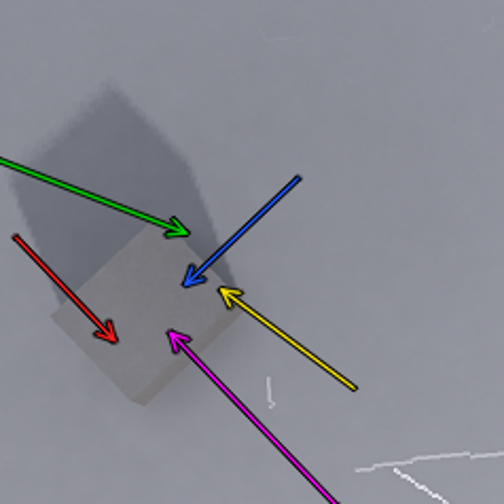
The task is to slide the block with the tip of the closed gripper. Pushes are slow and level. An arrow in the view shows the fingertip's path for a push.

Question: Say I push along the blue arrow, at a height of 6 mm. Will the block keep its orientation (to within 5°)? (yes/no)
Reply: yes
